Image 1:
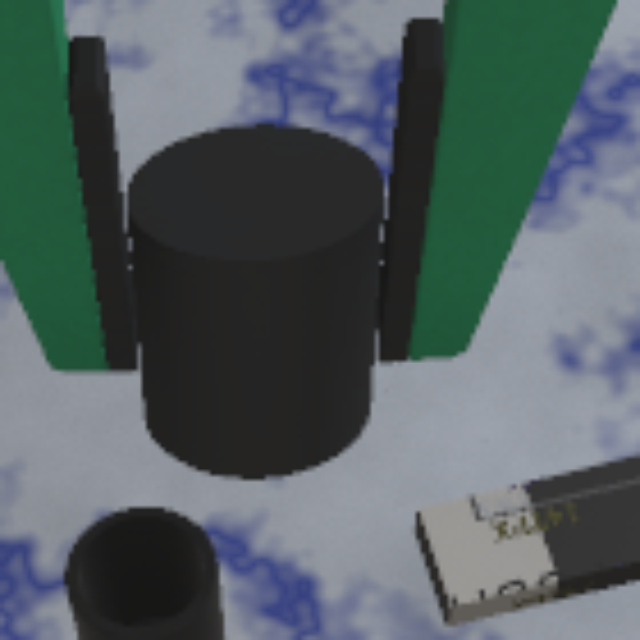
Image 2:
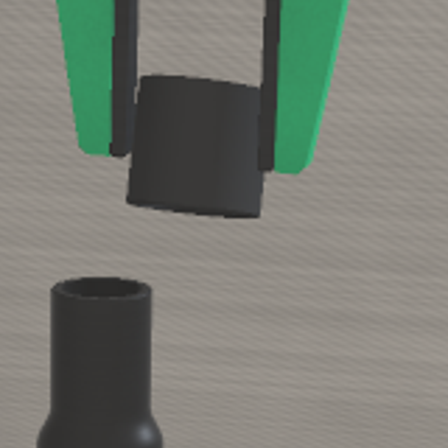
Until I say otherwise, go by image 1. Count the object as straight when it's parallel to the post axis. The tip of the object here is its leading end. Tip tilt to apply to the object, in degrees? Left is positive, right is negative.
-2°
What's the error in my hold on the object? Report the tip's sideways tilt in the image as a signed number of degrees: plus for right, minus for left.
-2°
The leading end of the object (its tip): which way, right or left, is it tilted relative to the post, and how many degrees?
Left, 2°
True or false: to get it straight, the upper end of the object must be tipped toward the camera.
True
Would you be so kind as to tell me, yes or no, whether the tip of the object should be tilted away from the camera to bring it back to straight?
Yes
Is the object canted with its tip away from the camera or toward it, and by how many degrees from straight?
Tip toward the camera, 16°
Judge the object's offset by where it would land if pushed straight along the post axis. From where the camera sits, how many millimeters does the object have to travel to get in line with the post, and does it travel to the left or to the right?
11.1 mm, to the left
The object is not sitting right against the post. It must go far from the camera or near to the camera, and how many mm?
Near to the camera, by 6.9 mm.
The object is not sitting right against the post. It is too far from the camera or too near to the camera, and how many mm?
Too far from the camera, by 6.9 mm.
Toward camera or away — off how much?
6.9 mm away from the camera.
